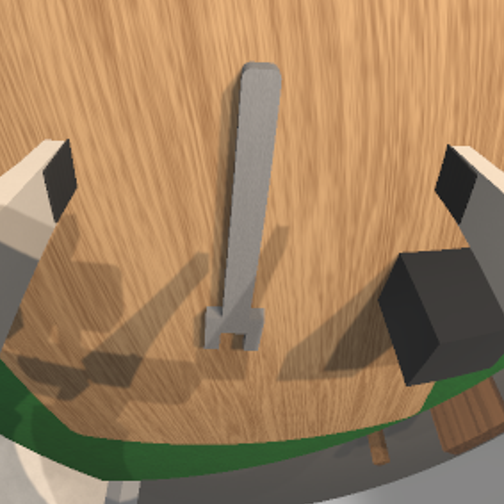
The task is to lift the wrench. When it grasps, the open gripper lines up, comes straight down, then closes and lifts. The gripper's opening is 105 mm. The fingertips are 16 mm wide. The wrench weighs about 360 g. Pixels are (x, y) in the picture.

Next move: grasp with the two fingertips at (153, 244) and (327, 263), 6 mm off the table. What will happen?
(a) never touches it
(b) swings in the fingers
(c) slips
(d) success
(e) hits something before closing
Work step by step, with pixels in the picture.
Way in: clear.
The fingers overlap it by 4 mm from their tips.
Width at the pads: 19 mm
Once gripped, the pads press on it head-on.
Weight: about 360 g
Center of mass: (242, 256), 1 mm horizontally from the middle of where it's gripped
The pads can hold that.
Answer: d
